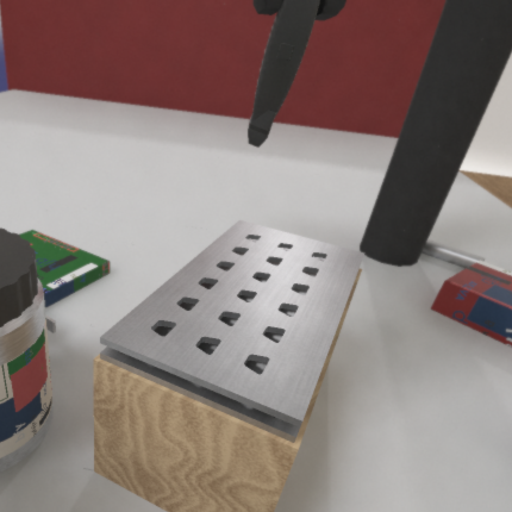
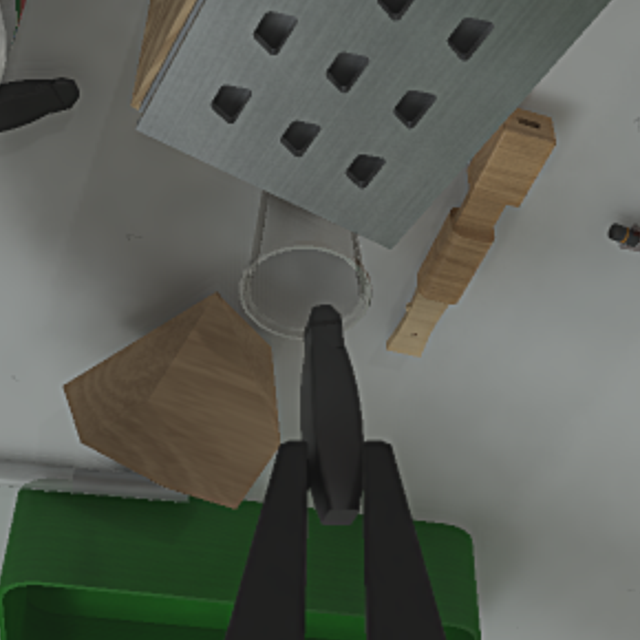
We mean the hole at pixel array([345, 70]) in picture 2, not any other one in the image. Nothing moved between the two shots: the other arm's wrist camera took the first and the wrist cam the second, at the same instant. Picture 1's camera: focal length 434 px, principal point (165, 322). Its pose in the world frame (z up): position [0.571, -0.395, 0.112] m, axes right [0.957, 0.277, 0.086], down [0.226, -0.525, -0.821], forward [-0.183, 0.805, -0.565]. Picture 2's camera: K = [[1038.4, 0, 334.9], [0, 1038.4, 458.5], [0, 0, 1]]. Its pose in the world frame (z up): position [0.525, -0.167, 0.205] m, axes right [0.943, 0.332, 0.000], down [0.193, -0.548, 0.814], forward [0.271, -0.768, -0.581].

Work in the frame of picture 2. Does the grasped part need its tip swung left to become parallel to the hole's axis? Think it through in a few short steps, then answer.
Tip at (319, 311)
30 mm back along its center line: (336, 483)
If it were straight, that would be at (317, 466)
The difference has a component of 19.0 px right
At about 6.94 px/mm, that's 19.0 / 6.94 = 2.7 mm
Its tail end leans asin(2.7 / 30) = 5° that way, so its tip points left
=> No

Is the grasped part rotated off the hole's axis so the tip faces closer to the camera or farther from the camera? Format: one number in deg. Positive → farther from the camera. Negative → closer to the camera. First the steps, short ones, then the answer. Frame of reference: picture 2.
Tip at (319, 311)
30 mm back along its center line: (336, 483)
If it were straight, that would be at (317, 466)
The difference has a component of 20.2 px farther from the camera
At about 3.94 px/mm, that's 20.2 / 3.94 = 5.1 mm
Its tail end leans asin(5.1 / 30) = 10° that way, so its tip points closer to the camera
=> -10

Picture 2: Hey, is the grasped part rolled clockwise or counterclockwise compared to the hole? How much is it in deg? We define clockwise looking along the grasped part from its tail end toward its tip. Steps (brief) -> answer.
Across its tip, its midline runs from (311, 311) to (327, 312)
Matched to the hole, that would run from (312, 309) to (326, 313)
So it's rolled about 18° counterclockwise
=> Counterclockwise, 18°

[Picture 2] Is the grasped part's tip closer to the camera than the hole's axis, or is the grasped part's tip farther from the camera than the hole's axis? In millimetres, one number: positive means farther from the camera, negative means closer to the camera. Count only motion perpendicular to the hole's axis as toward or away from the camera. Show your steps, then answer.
Picture 2: tip at (319, 311), hole at (345, 70)
Picture 1: tip at (253, 142), hole at (228, 317)
Let g be the gap along the axis, d the offset away from picture 2's camera, and s the offset to the right in picture 2
s ≈ -4.4 mm
In picture 2 it looks 35.8 mm out along the axis: 0.56 g + 0.83 d + 0.02 s = 35.8
In picture 1 it looks 42.6 mm out along the axis: 0.84 g - 0.52 d + 0.15 s = 42.6
Solving: g = 55.2 mm, d = 6.0 mm
=> 6.0

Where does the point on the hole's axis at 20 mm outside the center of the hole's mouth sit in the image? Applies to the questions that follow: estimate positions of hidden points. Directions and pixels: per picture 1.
(240, 262)

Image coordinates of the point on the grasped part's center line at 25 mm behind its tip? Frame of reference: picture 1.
(293, 21)

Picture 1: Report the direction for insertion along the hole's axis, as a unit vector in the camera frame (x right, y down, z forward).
[-0.09, 0.82, 0.56]

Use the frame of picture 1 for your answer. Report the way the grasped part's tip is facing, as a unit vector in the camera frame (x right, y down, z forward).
[-0.18, 0.70, 0.69]

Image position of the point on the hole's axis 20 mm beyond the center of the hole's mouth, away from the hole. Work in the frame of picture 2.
(346, 139)

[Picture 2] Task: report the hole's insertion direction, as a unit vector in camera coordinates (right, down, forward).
[0.00, -0.81, 0.58]

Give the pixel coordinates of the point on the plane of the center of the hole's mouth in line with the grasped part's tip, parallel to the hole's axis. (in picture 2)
(322, 99)

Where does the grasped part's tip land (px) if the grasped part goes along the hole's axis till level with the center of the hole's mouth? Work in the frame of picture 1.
(218, 328)

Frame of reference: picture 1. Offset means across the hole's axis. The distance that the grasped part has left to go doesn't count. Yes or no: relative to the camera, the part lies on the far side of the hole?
No

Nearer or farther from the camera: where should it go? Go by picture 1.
farther
